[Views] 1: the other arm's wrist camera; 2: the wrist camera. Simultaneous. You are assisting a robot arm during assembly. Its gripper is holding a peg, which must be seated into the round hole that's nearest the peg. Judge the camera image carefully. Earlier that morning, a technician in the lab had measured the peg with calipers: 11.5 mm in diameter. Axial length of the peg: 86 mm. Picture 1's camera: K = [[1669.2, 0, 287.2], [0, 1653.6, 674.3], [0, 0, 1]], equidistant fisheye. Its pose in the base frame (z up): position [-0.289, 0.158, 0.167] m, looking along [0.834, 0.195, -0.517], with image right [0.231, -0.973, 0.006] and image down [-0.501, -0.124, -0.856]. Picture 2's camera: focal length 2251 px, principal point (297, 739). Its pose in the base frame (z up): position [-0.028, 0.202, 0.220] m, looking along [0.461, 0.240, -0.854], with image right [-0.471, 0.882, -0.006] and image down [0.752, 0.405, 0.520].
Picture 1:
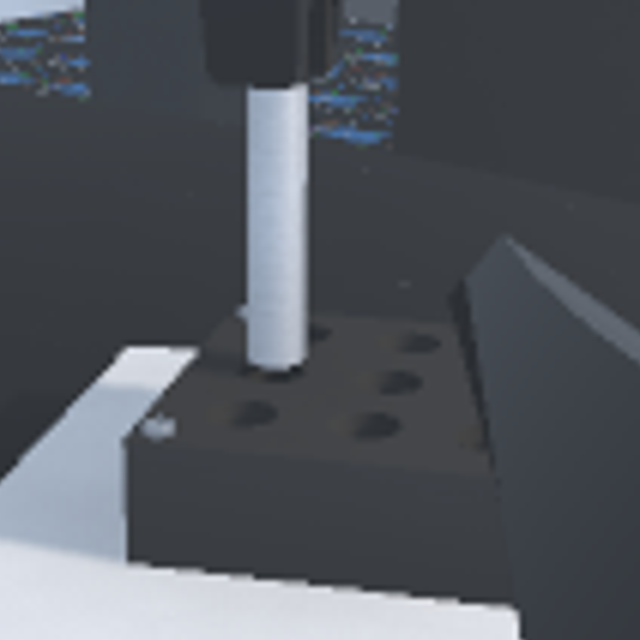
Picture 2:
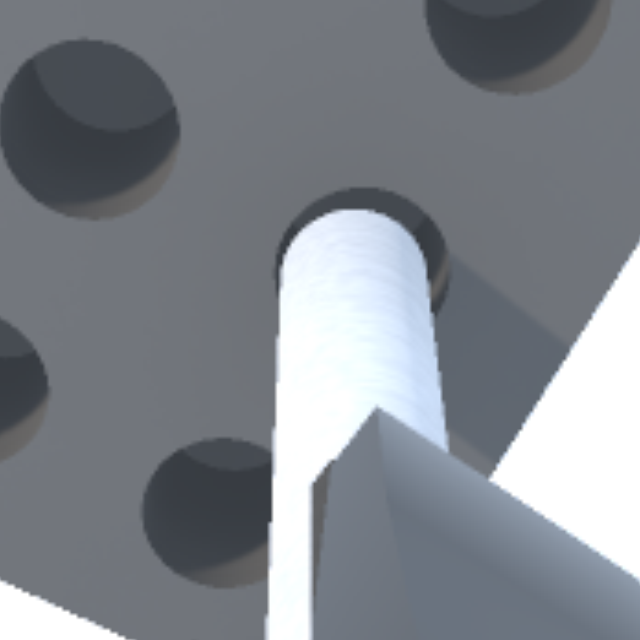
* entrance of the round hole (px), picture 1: (271, 370)
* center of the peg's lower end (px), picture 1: (276, 357)
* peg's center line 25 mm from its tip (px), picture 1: (276, 241)
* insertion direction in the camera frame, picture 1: [-0.01, 0.86, 0.52]
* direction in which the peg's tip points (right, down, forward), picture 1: [-0.01, 0.86, 0.52]
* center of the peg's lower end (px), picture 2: (353, 280)
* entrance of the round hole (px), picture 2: (362, 273)
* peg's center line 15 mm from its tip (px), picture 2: (356, 350)
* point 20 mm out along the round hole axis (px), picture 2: (367, 367)
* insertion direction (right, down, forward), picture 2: [0.01, -0.52, 0.85]
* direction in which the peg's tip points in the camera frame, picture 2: [0.01, -0.52, 0.86]
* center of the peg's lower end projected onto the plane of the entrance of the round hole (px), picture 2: (353, 267)
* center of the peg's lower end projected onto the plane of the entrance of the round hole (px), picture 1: (276, 371)
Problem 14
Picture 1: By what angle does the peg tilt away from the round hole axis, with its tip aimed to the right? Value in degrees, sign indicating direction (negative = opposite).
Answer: 0
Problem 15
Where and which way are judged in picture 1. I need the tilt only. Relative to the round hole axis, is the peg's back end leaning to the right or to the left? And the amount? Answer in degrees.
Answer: 0°
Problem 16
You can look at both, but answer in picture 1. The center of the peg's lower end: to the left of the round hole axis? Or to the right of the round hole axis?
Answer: right
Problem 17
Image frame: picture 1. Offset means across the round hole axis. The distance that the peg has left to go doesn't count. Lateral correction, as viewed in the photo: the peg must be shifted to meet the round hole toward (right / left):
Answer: Left
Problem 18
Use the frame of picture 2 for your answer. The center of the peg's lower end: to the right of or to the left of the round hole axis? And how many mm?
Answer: 0.7 mm left
